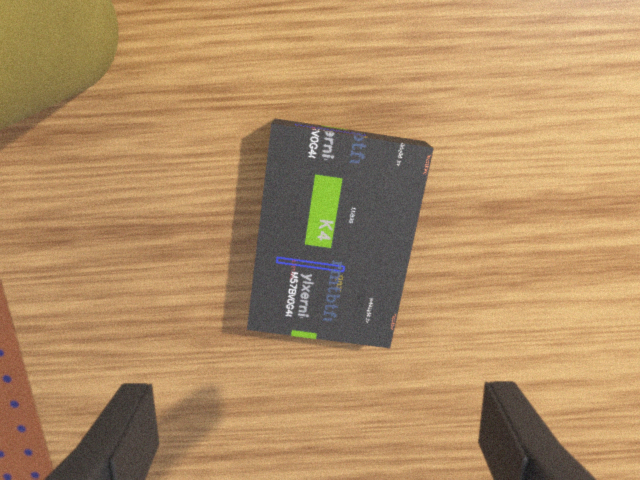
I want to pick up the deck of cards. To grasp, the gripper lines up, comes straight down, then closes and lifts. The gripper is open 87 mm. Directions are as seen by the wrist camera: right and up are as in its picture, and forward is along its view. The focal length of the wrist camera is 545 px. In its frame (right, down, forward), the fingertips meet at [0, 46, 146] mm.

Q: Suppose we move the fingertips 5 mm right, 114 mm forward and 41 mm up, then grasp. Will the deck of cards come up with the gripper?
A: Yes.

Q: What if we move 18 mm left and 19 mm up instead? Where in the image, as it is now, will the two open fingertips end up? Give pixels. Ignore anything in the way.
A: [90, 343] and [414, 342]

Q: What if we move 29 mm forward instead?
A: [181, 385] and [453, 384]

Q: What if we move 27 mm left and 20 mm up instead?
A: [56, 339] and [381, 338]

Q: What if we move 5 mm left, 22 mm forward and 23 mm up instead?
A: [162, 316] and [444, 314]

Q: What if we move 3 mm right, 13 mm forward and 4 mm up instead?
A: [178, 385] and [477, 384]

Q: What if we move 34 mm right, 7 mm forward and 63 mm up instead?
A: [283, 180] and [593, 179]
